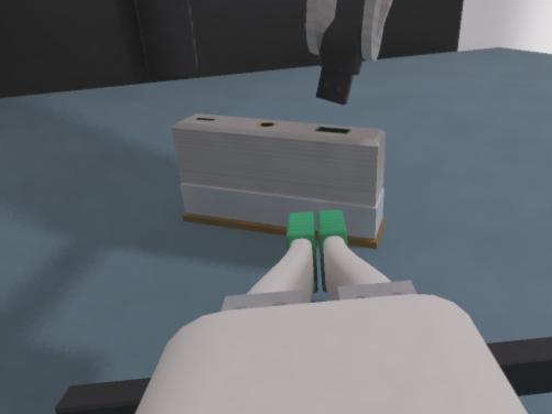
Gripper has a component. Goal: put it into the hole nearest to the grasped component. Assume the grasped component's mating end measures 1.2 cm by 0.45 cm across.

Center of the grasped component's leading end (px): [331, 100]
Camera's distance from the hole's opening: 17.2 cm
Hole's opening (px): [333, 130]
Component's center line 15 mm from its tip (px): [339, 62]
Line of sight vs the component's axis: 81 degrees
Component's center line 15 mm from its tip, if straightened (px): [330, 61]
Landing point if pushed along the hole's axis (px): [331, 132]

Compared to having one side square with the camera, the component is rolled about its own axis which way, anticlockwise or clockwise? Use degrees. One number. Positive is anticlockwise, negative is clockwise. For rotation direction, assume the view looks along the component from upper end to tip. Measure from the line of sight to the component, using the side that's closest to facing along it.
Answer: -14

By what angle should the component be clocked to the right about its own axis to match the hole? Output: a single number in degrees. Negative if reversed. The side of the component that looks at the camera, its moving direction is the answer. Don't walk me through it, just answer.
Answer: 0
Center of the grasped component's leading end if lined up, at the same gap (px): [332, 99]
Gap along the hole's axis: 12.9 mm

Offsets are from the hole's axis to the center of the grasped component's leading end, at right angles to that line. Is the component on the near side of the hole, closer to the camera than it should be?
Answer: Yes

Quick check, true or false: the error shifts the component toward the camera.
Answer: True
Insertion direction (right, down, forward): [-0.01, 0.90, 0.43]

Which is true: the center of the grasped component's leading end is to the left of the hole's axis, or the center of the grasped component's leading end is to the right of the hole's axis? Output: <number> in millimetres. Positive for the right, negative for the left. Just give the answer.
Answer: -0.6
